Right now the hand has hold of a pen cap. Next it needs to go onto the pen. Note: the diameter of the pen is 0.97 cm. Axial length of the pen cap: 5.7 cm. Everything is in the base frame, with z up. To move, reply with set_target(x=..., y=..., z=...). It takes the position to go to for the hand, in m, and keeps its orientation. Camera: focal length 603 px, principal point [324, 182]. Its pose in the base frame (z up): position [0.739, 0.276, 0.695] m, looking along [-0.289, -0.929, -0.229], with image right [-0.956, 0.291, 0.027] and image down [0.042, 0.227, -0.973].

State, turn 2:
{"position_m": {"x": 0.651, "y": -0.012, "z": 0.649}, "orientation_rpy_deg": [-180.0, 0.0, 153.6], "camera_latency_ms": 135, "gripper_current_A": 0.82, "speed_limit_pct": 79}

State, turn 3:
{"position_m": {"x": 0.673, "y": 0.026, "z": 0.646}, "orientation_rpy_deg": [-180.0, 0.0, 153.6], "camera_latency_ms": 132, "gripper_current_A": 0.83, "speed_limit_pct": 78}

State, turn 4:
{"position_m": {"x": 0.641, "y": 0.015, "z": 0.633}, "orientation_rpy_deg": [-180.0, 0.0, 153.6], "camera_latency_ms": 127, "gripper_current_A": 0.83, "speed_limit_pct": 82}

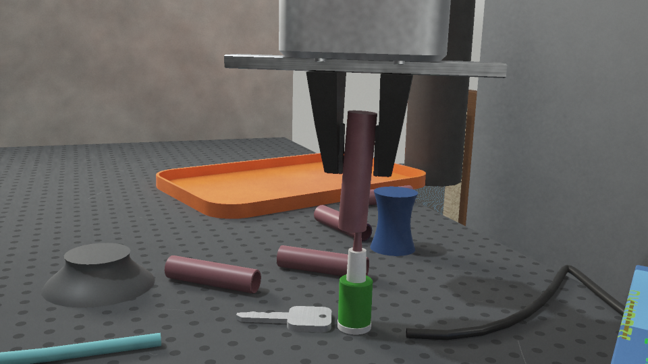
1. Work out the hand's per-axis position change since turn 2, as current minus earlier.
{"x": -0.010, "y": 0.027, "z": -0.016}
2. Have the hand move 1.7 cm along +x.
set_target(x=0.658, y=0.015, z=0.633)
